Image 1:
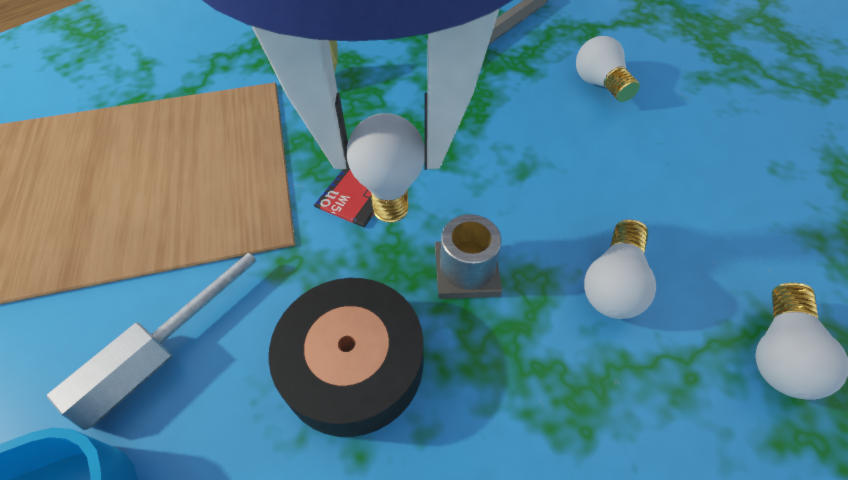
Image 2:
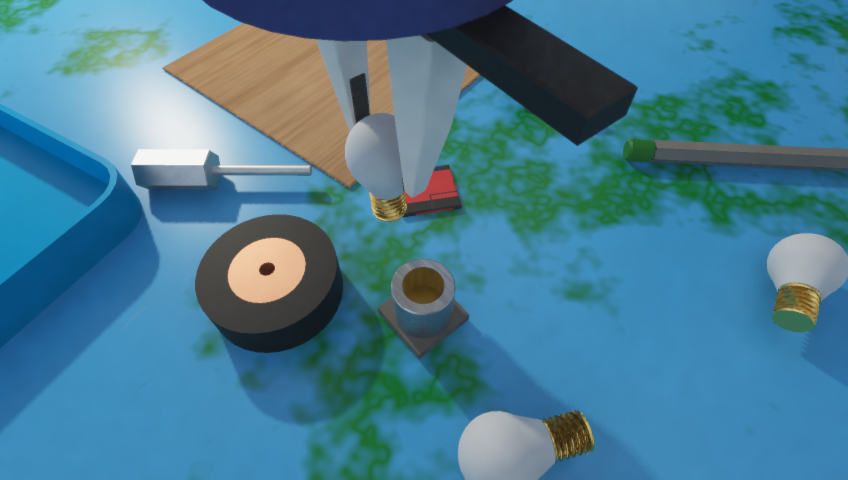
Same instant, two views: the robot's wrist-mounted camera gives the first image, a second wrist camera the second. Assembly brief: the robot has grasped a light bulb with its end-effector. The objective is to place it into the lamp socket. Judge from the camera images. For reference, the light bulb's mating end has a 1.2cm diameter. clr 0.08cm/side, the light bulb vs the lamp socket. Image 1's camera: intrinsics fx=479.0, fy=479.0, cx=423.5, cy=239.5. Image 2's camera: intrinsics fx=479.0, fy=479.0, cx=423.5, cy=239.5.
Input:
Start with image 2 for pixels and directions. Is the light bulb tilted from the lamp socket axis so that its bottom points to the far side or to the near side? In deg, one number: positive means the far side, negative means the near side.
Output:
0

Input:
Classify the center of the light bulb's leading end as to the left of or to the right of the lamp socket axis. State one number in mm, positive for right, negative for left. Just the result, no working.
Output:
-9.7

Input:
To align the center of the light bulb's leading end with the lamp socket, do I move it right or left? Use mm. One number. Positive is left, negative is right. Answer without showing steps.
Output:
-9.7

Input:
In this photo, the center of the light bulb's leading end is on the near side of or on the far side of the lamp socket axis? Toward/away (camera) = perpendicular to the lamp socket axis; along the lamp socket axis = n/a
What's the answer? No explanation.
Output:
far side

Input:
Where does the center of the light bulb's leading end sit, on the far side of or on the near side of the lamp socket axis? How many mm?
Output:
far side, 26.4 mm

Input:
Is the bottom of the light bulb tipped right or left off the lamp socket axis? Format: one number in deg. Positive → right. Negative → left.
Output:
0
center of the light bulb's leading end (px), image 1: [390, 209]
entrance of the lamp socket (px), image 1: [471, 237]
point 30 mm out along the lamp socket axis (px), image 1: [479, 177]
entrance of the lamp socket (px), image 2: [423, 285]
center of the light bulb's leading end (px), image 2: [389, 208]
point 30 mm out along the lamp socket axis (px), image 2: [423, 228]
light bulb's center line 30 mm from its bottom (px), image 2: [383, 142]
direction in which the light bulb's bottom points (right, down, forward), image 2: [0.00, 0.57, 0.82]
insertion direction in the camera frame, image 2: [0.00, 0.58, 0.82]
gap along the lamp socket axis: 6.8 mm
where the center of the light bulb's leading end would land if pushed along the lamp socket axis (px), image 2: [390, 221]
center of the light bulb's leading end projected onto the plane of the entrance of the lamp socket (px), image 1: [392, 221]
